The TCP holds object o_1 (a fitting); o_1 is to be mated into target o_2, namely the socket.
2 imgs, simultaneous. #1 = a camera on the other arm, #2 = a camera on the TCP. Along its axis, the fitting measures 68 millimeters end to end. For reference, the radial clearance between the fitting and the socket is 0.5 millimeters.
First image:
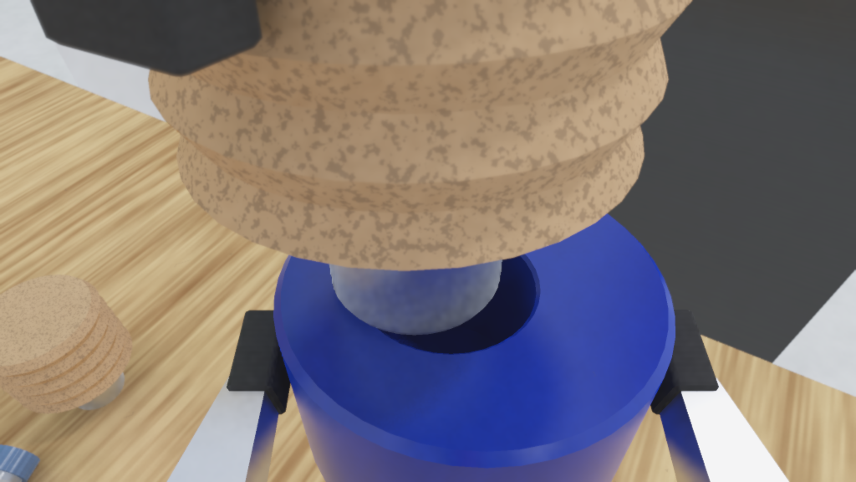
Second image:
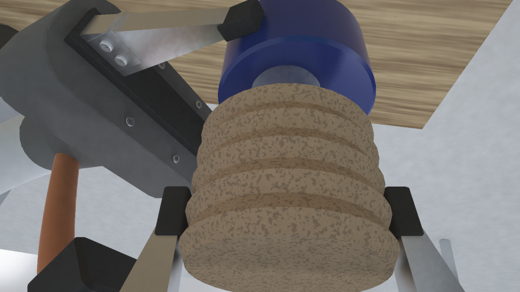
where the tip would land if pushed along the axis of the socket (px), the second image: (285, 91)
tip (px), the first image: (416, 272)
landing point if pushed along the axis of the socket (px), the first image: (416, 273)
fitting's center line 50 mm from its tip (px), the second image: (286, 208)
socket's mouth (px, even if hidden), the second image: (287, 101)
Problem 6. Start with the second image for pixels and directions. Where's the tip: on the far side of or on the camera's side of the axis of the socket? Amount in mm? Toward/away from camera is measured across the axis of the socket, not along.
camera's side, 5 mm
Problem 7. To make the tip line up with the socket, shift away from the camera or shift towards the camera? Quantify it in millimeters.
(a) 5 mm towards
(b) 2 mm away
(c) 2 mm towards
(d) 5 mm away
d
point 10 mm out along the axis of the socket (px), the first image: (450, 232)
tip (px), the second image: (285, 91)
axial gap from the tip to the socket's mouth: 0 mm
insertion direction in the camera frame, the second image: [0.04, -0.79, 0.61]
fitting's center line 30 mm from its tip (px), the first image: (412, 98)
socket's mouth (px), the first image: (448, 280)
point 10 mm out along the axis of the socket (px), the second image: (287, 119)
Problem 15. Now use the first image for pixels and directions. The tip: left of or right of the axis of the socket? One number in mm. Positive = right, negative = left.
-5
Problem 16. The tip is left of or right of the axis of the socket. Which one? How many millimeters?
left, 5 mm
